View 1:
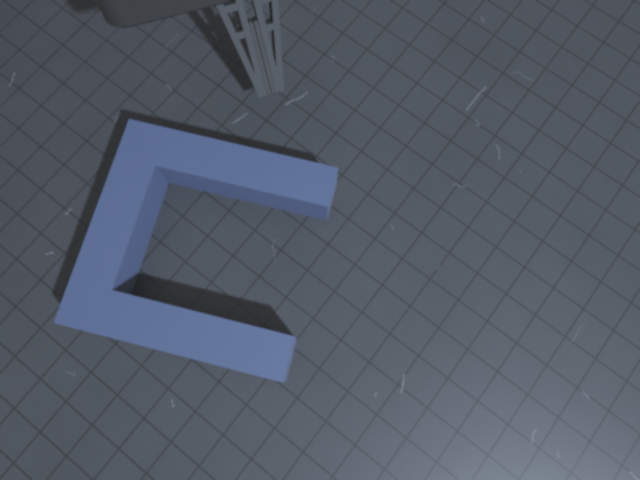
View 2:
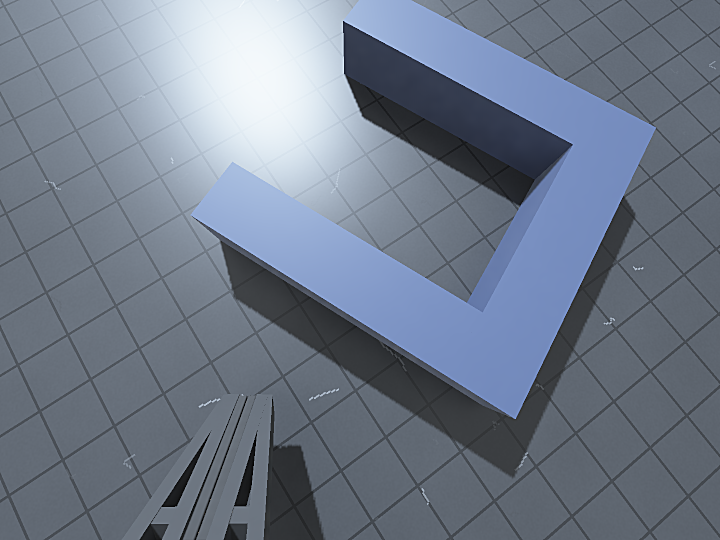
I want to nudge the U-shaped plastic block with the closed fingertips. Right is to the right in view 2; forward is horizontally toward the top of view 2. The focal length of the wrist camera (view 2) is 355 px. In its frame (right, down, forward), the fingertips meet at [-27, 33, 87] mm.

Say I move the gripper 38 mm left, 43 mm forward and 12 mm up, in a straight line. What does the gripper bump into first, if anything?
Nothing

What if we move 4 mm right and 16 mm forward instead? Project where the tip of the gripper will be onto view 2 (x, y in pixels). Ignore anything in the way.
[268, 338]

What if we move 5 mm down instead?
[254, 401]
